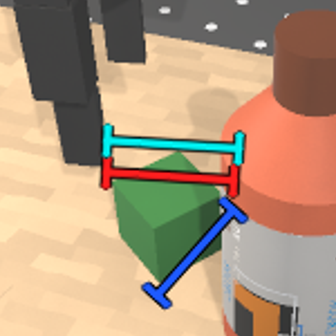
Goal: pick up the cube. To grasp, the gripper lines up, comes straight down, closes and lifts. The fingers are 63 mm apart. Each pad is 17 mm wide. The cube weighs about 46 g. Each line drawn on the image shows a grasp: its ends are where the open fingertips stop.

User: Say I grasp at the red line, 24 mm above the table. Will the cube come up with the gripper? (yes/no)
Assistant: no
